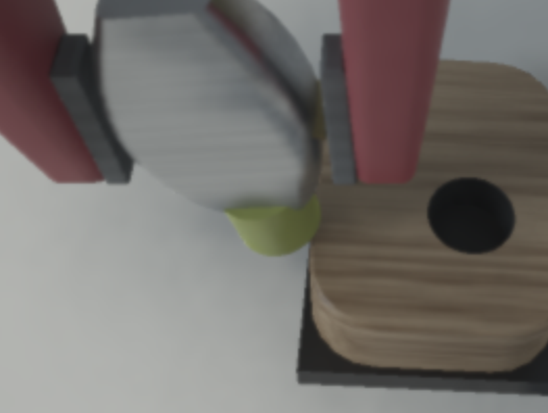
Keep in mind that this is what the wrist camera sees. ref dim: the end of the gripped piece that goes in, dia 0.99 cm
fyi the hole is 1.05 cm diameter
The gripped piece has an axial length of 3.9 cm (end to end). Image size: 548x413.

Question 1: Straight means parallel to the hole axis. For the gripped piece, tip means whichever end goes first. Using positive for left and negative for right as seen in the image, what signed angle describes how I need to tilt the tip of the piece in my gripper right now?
11°
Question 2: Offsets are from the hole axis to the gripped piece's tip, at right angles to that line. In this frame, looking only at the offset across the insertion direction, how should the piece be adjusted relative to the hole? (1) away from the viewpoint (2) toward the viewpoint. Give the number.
1
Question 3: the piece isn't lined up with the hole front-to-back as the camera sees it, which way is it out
forward, toward the camera
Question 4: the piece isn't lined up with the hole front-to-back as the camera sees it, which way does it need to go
back, away from the camera
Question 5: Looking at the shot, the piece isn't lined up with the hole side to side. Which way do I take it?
Right
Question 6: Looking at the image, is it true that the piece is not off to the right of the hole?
Yes
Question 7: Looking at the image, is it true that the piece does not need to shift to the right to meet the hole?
No
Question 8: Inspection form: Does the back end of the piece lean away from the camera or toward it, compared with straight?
The back end leans 2° toward the camera.
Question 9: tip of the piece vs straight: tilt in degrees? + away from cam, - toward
+2°
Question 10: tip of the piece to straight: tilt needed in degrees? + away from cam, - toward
-2°
